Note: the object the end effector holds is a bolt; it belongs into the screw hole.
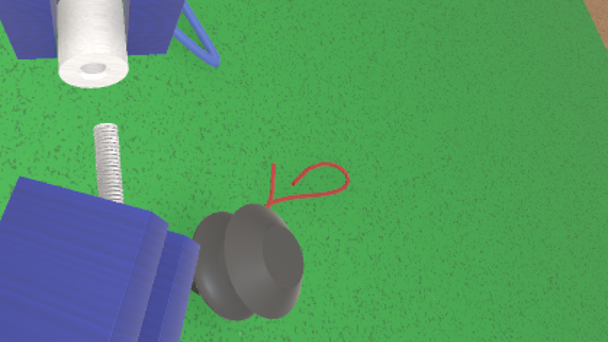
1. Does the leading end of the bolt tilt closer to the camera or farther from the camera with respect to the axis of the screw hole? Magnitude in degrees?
Closer, 1 degree
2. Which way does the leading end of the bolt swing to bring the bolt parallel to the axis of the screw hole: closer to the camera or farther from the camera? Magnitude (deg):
Farther, 1 degree
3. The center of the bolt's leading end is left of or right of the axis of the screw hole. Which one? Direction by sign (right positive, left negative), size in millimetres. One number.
1.4
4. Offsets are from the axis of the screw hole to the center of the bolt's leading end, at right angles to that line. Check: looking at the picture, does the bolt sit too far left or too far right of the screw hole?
Too far right
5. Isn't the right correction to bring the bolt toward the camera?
No
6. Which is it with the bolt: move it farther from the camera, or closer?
Move it farther from the camera, 1.9 mm.
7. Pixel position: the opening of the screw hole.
(93, 71)
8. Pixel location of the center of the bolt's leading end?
(105, 127)
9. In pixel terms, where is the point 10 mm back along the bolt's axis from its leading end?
(110, 188)
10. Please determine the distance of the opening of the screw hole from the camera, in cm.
11.3 cm
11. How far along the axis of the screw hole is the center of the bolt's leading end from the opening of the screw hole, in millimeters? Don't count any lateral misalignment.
11.6 mm
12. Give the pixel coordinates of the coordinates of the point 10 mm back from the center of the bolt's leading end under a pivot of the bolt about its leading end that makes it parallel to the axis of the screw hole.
(109, 188)
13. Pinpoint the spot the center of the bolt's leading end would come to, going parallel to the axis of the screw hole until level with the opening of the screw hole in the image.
(101, 65)
